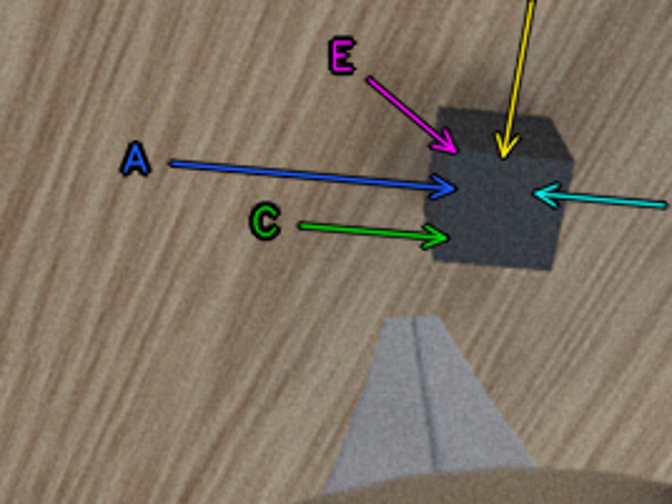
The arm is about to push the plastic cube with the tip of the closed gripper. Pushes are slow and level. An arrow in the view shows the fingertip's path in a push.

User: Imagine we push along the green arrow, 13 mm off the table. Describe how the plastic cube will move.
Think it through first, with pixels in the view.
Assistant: The push goes from (300, 225) to (444, 238).
In the view, it goes mostly right.
The center of mass is at (493, 186). Projected to the push's height, it's at (495, 192).
The push's line passes below the center of mass.
Pushing right, below the center of mass, turns it counterclockwise.
Answer: It slides, and turns counterclockwise by about 20° (seen from above).
